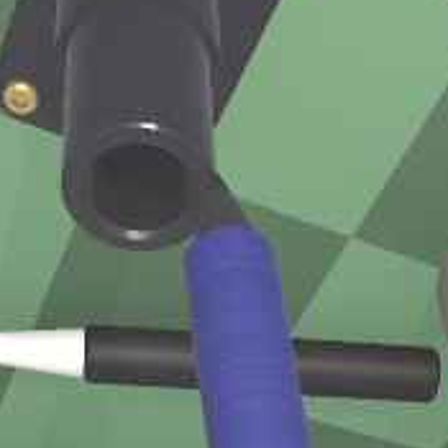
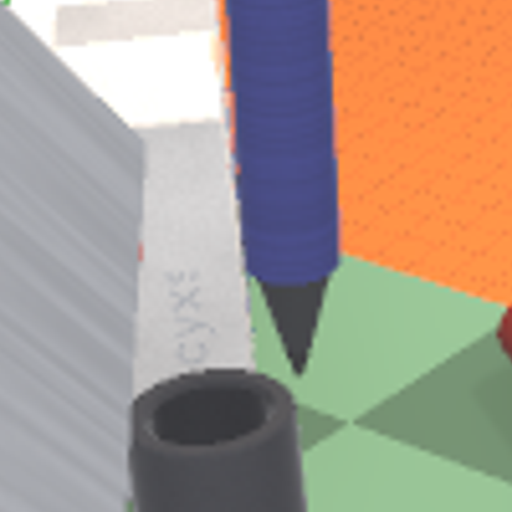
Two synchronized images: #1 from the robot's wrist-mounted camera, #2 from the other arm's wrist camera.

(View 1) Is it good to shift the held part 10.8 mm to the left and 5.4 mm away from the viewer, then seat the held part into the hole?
No. Tilt the held part's back end 4° to the left and 3° toward the viewer, pivoting on its leading end. Then make that move, and push it straight in.
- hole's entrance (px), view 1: (139, 192)
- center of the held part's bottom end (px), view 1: (215, 176)
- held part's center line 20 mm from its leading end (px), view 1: (232, 278)
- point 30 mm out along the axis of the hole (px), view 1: (140, 339)
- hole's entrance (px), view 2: (208, 410)
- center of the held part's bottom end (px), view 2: (299, 373)
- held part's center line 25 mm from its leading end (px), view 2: (289, 203)
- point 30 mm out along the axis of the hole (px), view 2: (182, 199)
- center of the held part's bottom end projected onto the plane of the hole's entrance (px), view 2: (301, 396)
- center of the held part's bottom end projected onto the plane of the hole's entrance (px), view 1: (214, 160)
